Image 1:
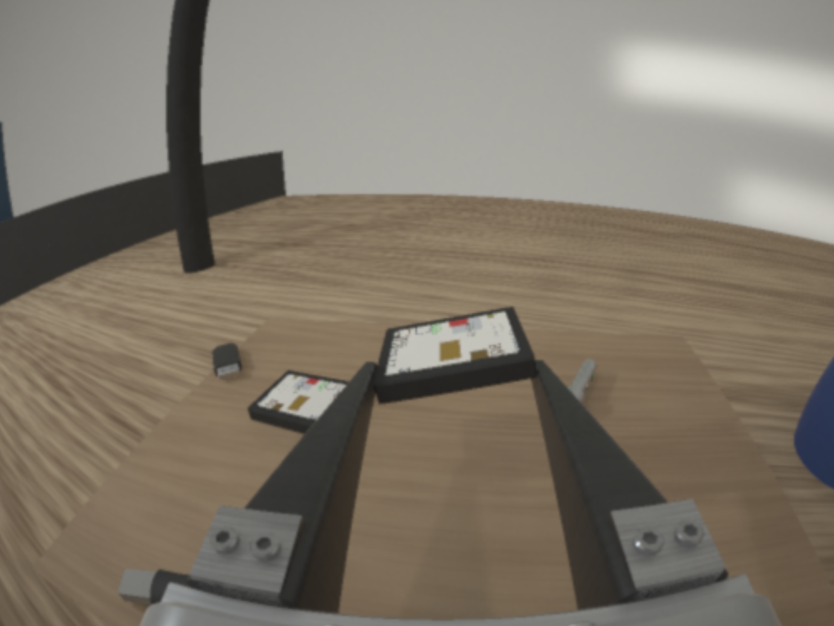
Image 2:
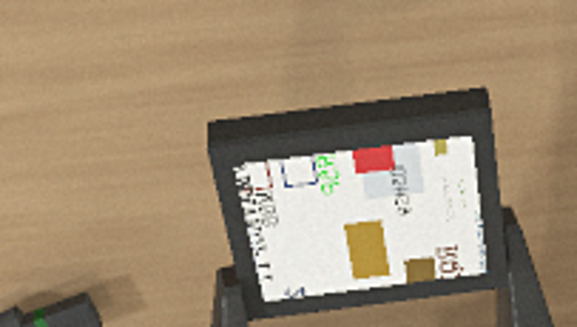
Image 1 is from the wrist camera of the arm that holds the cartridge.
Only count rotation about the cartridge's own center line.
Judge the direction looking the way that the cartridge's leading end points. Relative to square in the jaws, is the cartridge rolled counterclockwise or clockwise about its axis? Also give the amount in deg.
counterclockwise, 10°
